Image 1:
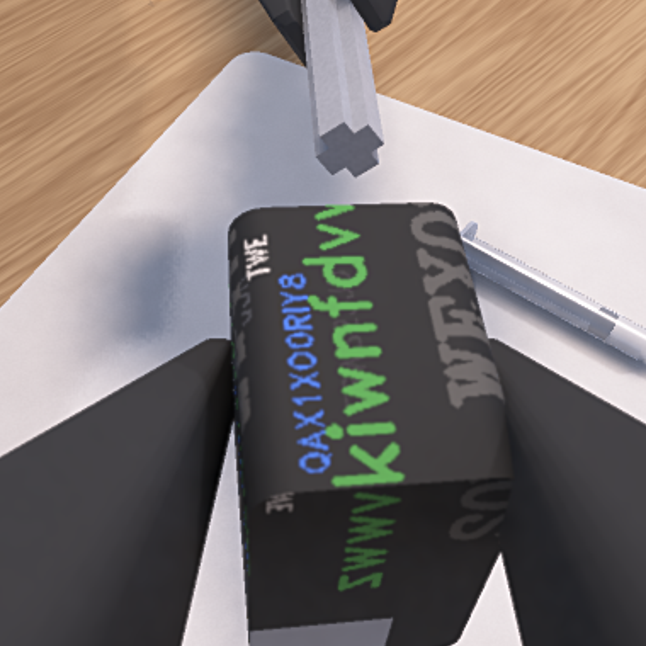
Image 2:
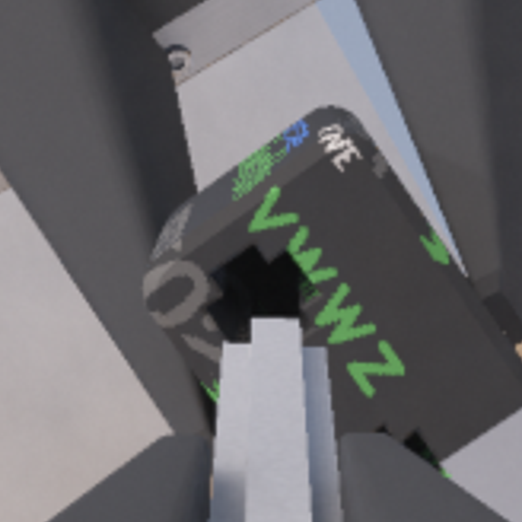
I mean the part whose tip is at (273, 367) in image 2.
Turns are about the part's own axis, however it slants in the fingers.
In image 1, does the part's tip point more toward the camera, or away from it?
Toward
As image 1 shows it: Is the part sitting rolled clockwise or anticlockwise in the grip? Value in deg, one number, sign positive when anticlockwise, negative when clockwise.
3
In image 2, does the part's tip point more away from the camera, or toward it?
Away
